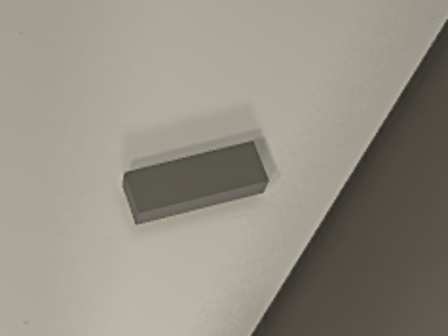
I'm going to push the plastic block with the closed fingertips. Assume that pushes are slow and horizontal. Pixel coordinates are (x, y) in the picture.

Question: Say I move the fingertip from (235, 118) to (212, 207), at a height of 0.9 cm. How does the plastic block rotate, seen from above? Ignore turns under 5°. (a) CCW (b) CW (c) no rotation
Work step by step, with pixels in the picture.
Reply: In the picture, it goes mostly down.
The center of mass is at (194, 182).
The push's line passes right of the center of mass.
Pushing down, right of the center of mass, turns it clockwise.
Answer: b
